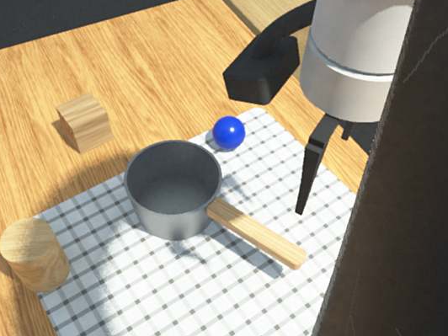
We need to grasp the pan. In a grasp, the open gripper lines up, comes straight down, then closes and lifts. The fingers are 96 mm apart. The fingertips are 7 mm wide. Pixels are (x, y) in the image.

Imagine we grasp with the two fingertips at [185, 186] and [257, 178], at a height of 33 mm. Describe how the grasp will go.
It's held firmly, and lifts cleanly.
